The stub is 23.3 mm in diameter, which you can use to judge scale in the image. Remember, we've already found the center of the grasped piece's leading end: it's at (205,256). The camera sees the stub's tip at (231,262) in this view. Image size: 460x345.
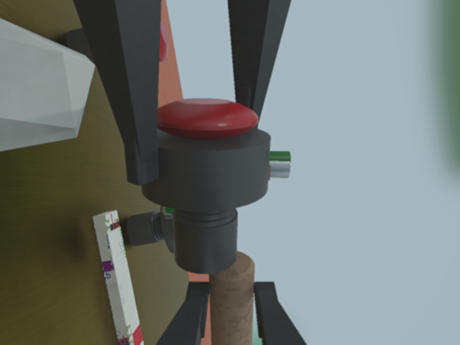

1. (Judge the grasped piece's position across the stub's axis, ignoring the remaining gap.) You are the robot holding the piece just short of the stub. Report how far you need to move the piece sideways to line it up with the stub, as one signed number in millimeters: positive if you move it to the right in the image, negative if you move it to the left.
+12.8 mm
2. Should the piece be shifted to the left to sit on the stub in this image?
No
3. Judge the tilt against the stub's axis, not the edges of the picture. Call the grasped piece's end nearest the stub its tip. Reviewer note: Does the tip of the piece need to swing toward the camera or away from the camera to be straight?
The tip needs to swing 5° away from the camera.
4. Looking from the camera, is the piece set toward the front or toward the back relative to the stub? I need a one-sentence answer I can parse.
It is set toward the back.
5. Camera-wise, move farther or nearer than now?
Nearer
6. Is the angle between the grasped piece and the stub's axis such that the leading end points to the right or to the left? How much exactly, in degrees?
1° left
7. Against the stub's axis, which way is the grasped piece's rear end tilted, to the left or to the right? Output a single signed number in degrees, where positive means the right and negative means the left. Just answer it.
+1
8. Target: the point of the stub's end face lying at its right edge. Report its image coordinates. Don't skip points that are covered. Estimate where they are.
(250,261)
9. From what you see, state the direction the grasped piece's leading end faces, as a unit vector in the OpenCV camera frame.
[-0.02, 0.94, 0.33]
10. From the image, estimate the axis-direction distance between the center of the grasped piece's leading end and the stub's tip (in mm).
1.6
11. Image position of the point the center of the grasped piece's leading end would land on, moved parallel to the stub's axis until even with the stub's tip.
(205,258)
